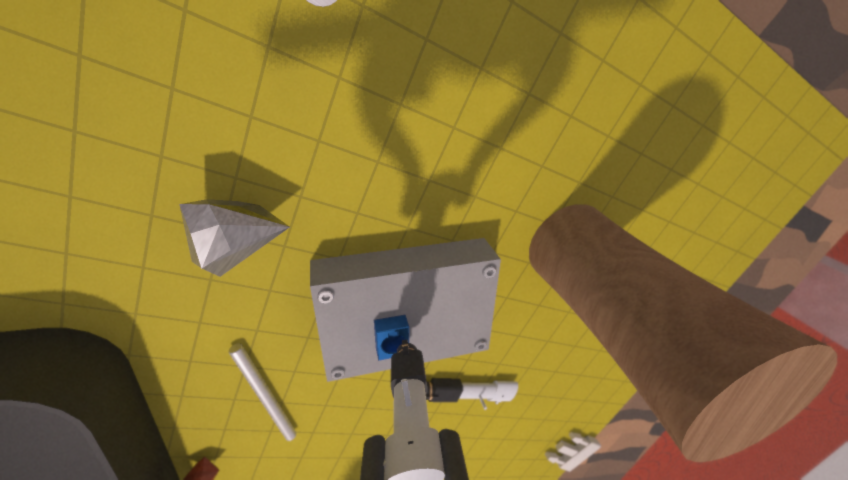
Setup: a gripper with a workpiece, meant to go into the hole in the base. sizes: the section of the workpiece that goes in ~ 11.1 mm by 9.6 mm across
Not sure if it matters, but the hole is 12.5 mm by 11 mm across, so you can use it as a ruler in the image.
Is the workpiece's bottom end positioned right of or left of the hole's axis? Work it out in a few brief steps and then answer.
Tip at (407, 351), hole at (393, 344)
Gap along the axis ≈ 3.7 mm
Pushed straight in, it lands at (405, 345)
Its miss has a component of 10.9 px right
Scale that way ≈ 2.22 px/mm
Offset = 10.9 / 2.22 = 4.9 mm
=> Right

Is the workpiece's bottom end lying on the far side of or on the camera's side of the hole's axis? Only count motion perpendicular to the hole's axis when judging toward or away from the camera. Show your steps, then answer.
Tip at (407, 351), hole at (393, 344)
Gap along the axis ≈ 3.7 mm
Pushed straight in, it lands at (405, 345)
Its miss has a component of 4.9 px away from the camera
Scale that way ≈ 1.55 px/mm
Offset = 4.9 / 1.55 = 3.2 mm
=> Far side

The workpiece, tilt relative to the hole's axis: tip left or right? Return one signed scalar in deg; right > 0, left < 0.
7

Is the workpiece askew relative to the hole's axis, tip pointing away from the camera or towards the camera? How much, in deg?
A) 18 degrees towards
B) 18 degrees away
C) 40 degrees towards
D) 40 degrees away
B

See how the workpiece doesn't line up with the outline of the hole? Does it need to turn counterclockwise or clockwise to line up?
clockwise

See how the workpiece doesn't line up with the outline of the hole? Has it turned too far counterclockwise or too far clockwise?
counterclockwise

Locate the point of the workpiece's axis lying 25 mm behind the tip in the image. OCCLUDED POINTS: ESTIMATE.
(409, 385)

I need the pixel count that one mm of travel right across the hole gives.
2.2

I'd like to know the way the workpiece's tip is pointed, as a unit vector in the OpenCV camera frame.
[-0.07, -0.23, 0.97]

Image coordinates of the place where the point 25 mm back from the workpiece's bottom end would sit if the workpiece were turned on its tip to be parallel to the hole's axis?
(420, 398)

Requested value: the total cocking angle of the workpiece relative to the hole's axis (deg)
20
